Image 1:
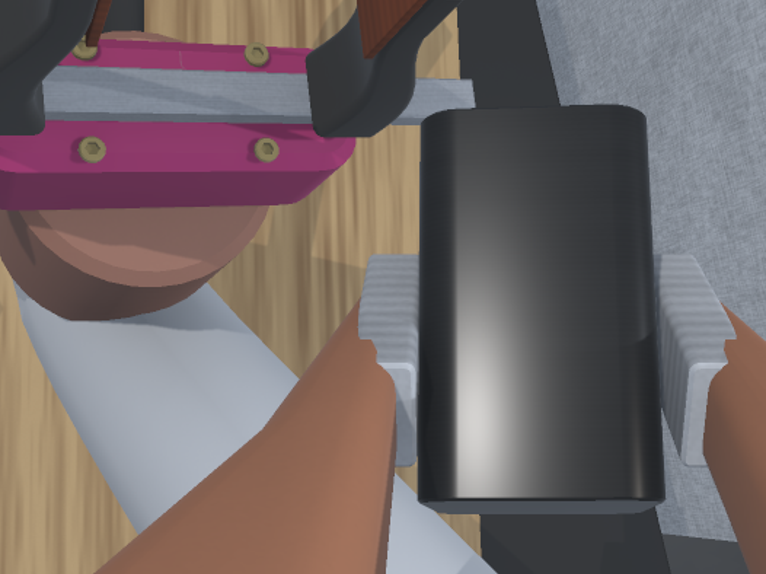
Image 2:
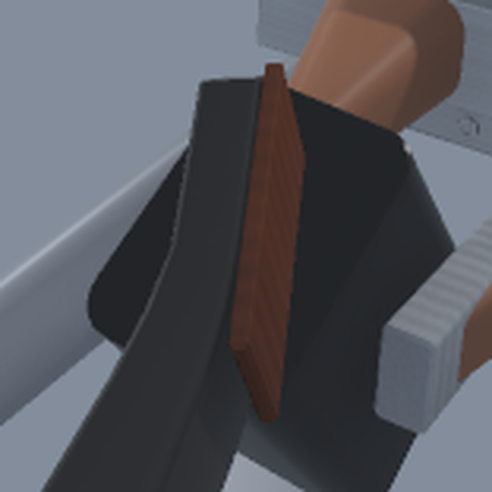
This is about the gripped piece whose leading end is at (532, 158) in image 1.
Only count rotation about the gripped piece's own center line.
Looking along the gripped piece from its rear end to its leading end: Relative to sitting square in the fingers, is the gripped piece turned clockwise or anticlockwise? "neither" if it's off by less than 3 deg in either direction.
Anticlockwise
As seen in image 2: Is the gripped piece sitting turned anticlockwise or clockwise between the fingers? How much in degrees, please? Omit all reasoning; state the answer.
Clockwise, 4 deg
